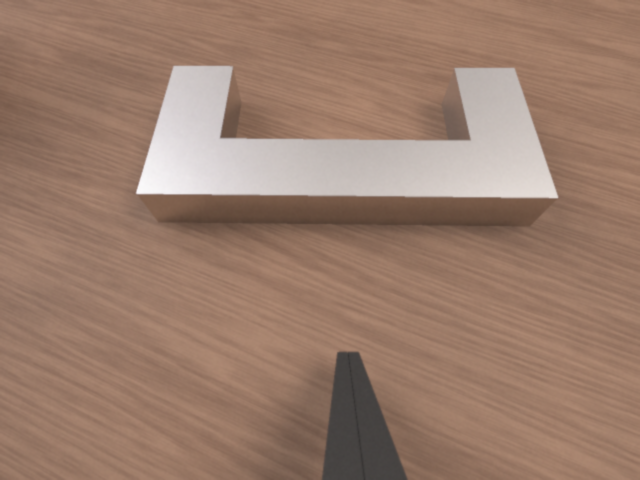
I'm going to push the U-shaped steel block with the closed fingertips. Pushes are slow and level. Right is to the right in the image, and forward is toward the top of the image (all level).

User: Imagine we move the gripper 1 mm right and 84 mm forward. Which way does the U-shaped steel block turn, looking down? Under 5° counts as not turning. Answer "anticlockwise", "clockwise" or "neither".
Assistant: neither

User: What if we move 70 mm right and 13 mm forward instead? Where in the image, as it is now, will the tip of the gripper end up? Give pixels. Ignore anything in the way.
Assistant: [562, 319]
